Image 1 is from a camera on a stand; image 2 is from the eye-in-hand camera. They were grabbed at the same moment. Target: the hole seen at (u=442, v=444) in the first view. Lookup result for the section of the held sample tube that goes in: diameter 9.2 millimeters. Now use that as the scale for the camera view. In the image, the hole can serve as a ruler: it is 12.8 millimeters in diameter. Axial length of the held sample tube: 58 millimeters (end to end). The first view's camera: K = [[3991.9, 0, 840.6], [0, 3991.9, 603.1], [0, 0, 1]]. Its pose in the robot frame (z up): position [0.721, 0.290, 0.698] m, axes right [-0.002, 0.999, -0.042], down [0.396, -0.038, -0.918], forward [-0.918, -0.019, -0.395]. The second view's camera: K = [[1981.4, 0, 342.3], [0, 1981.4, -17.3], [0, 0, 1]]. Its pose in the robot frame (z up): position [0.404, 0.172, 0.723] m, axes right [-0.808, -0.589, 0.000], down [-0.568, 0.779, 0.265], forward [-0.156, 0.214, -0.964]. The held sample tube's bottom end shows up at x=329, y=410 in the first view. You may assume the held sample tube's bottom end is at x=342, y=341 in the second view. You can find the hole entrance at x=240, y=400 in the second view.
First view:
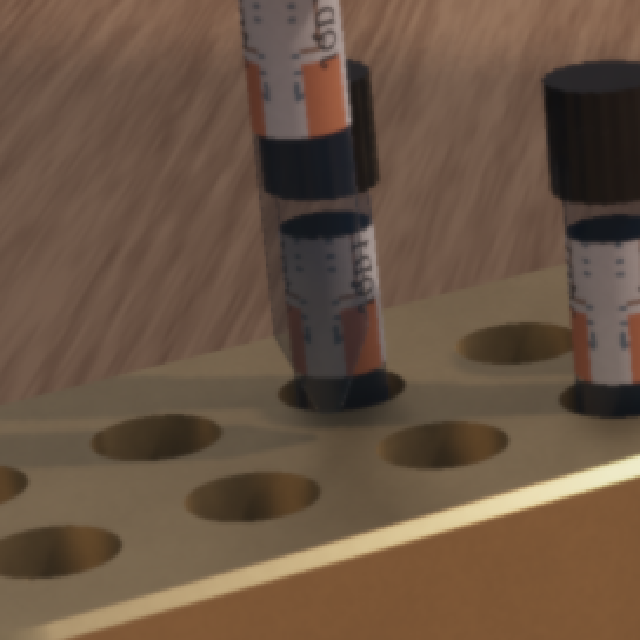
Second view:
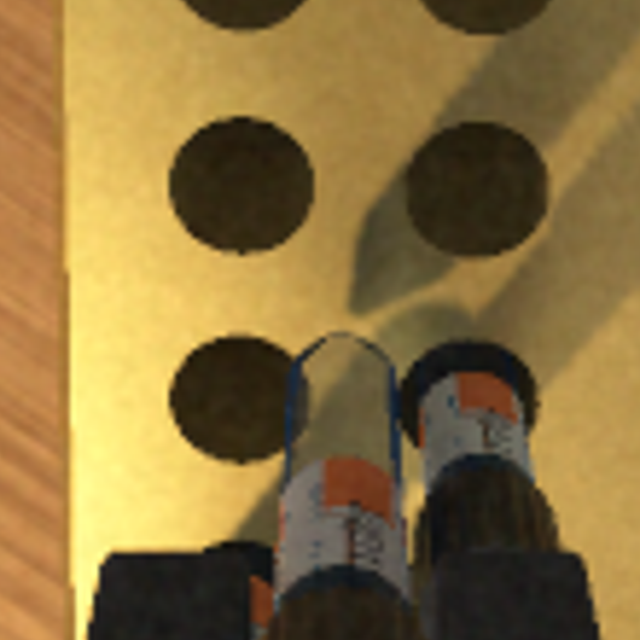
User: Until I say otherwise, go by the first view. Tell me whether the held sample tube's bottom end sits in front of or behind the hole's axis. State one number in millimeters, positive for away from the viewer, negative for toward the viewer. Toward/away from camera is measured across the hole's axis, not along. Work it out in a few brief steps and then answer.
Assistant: The first view: leading end at x=329, y=410, hole at x=442, y=444
The second view: leading end at x=342, y=341, hole at x=240, y=400
Let g be the gap along the axis, d the offset away from the first view's camera, and s the offset to the right in the first view
s ≈ -10.5 mm
In the first view it looks 4.2 mm out along the axis: 0.94 g + 0.35 d + 0.01 s = 4.2
In the second view it looks 8.3 mm across the axis (right is positive): 0.93 d - 0.37 s = 8.3
Solving: g = 2.8 mm, d = 4.7 mm
Answer: 4.7
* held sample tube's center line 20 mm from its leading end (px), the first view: x=309, y=212
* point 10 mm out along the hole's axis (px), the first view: x=434, y=346
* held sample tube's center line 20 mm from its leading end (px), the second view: x=342, y=454
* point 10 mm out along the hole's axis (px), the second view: x=234, y=455
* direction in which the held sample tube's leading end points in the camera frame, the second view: [0.00, -0.27, 0.96]
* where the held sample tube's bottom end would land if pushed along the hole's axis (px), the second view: x=342, y=327
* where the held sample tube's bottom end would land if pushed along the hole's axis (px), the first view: x=331, y=437
